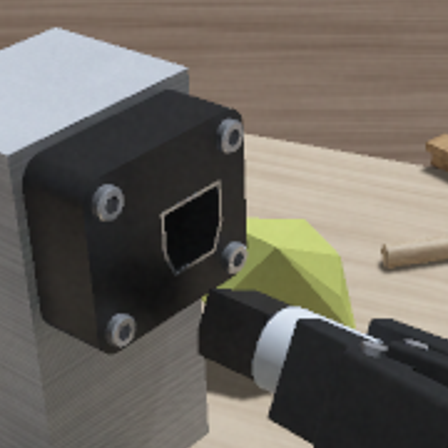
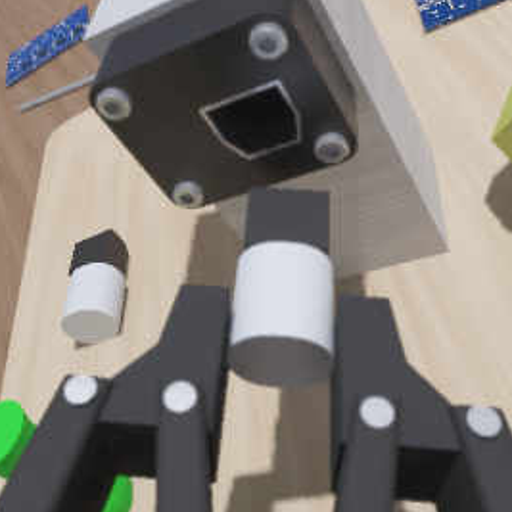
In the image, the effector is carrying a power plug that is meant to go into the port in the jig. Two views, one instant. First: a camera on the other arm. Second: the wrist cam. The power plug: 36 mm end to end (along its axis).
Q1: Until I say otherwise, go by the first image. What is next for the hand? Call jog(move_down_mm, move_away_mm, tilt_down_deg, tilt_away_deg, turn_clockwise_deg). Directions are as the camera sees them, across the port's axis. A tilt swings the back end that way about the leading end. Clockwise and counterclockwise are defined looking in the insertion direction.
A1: jog(-15.0, -10.9, 0, 0, -28)
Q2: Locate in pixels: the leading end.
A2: [222, 321]
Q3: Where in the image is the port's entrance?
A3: [193, 230]
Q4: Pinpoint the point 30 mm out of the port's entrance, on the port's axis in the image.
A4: [308, 276]
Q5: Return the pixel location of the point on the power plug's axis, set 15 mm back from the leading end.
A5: [278, 346]
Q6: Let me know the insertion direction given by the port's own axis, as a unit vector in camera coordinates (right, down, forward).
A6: [-0.75, -0.35, 0.56]
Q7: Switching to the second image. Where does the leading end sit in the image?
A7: [288, 211]
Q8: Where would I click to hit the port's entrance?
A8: [256, 123]
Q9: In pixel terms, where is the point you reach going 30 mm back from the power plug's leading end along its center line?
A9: [281, 333]
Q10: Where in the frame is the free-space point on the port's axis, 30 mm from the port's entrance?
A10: [244, 234]
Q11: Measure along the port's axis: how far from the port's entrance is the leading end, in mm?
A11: 8.5 mm
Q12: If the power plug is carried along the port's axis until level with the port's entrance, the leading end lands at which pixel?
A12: [289, 183]
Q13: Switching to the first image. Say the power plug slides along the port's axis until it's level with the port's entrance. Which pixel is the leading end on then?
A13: [193, 307]
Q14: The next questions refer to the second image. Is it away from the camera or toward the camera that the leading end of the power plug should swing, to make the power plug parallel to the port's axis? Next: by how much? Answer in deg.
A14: 0°
